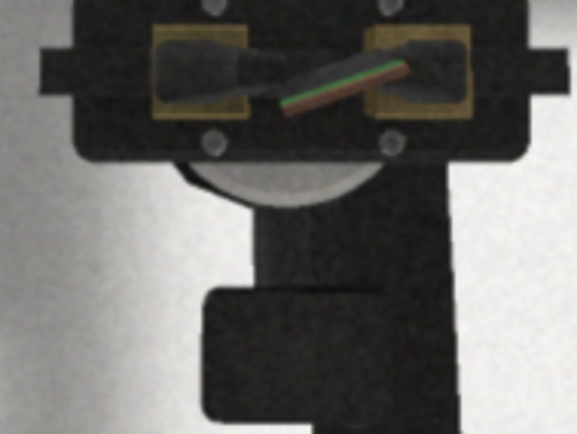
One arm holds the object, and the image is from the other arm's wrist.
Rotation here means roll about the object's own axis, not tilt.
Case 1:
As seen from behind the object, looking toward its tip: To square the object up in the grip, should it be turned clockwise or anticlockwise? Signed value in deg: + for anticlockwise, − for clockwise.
19.5

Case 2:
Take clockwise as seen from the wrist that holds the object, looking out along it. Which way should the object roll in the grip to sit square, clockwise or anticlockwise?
Anticlockwise
